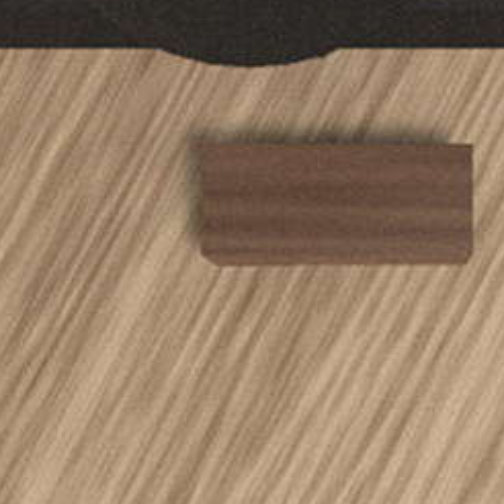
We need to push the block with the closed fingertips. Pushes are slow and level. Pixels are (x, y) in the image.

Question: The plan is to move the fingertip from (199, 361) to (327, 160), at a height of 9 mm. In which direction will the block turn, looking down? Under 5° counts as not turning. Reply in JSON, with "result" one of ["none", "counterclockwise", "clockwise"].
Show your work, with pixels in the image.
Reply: In the image, it goes mostly up.
The center of mass is at (339, 207).
The push's line passes left of the center of mass.
Pushing up, left of the center of mass, turns it clockwise.
Answer: {"result": "clockwise"}
